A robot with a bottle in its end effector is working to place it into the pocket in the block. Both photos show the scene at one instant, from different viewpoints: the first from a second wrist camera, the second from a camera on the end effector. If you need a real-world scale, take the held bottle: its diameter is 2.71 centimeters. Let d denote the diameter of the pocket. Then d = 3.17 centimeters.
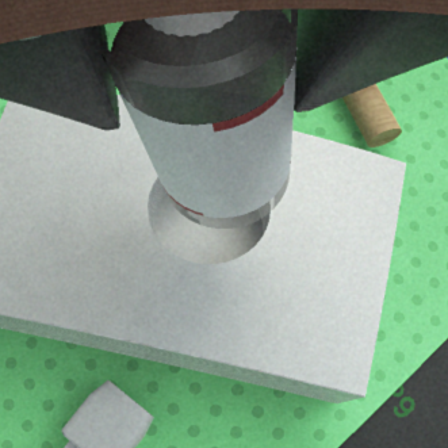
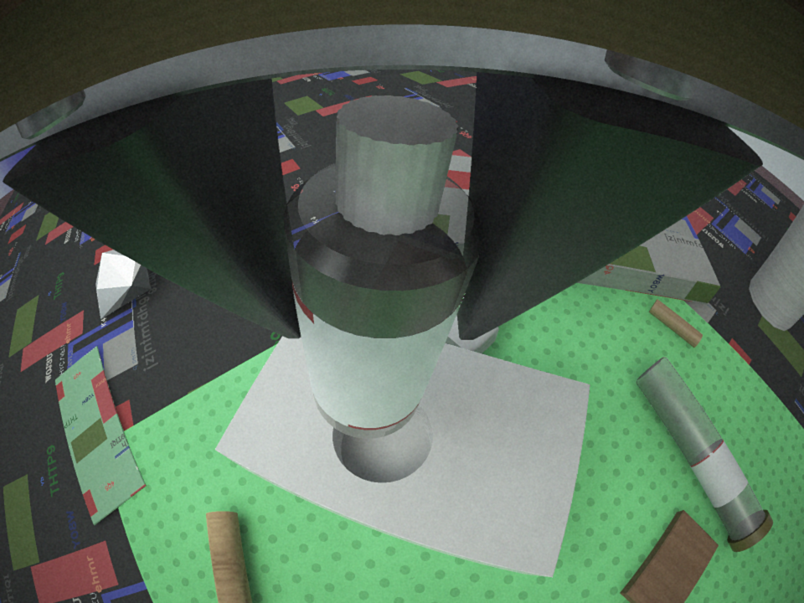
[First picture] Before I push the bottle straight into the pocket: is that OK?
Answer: Not yet. Tilt the bottle's rear end 7.8° right, pivoting on its lower end. Move the bottle 3.1 mm left and 2.6 mm farther from the camera. Then guide it straight in.

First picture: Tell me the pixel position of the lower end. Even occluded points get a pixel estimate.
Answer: (226, 173)

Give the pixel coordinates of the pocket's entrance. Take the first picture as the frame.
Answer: (209, 206)

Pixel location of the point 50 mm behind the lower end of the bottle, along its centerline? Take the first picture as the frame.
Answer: (199, 34)

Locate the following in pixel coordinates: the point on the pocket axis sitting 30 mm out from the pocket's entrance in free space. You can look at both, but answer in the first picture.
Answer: (214, 154)

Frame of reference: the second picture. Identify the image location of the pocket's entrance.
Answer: (382, 433)

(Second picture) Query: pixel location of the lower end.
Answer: (366, 390)

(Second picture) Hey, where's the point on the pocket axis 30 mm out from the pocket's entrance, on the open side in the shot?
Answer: (374, 395)

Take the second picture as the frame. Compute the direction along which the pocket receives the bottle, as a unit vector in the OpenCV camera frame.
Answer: [0.02, 0.62, 0.79]

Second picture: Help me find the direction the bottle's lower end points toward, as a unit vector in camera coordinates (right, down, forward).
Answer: [-0.12, 0.61, 0.78]

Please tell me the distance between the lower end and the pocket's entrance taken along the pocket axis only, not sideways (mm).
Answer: 26.1 mm

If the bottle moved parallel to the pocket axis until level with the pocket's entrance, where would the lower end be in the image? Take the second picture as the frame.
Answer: (374, 424)

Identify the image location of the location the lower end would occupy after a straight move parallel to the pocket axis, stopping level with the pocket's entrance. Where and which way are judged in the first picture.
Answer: (220, 216)
